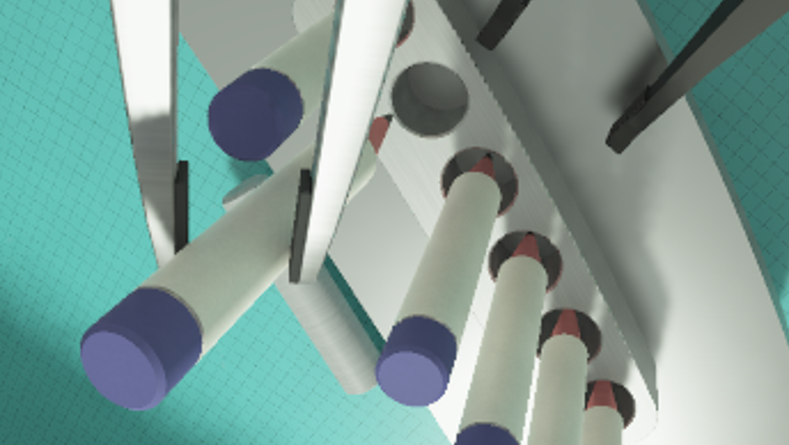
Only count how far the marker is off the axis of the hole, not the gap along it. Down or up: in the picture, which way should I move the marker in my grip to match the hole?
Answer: down
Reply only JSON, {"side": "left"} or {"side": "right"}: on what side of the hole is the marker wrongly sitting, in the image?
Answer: {"side": "left"}
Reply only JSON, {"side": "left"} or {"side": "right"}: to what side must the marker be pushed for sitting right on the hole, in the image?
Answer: {"side": "right"}
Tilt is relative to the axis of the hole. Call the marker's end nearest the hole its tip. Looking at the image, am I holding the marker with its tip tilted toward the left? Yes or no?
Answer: No
